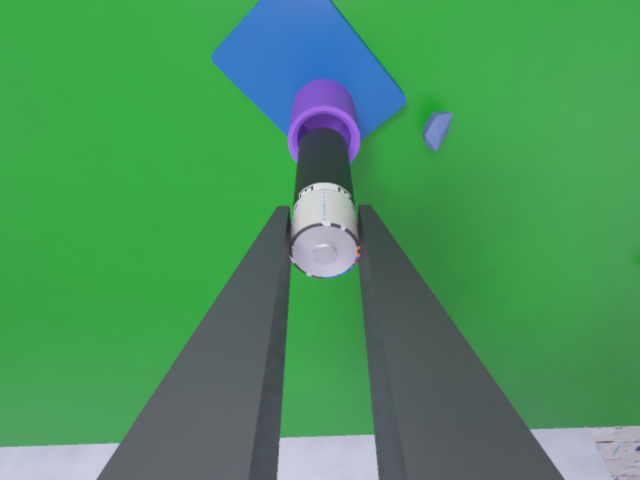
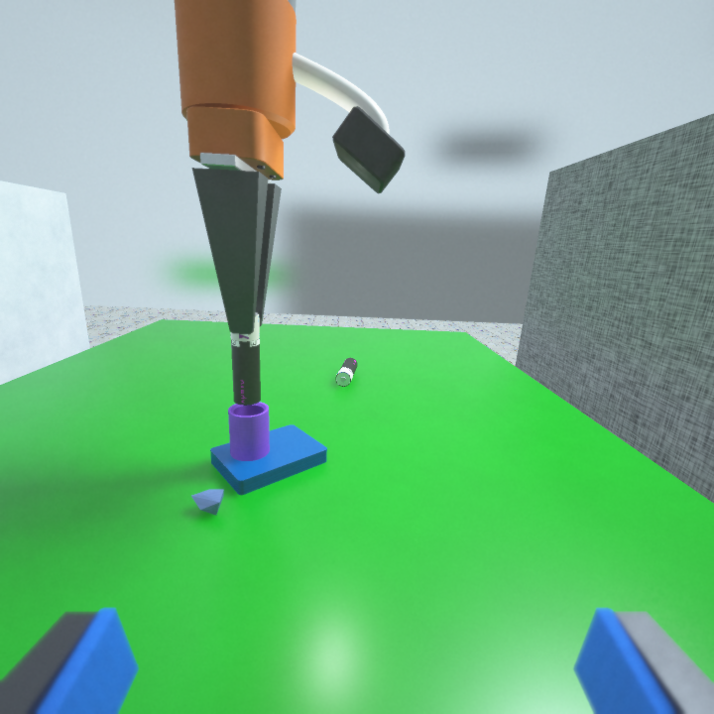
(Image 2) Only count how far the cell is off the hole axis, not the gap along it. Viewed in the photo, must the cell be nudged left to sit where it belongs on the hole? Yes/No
No
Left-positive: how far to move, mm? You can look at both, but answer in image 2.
-0.8 mm
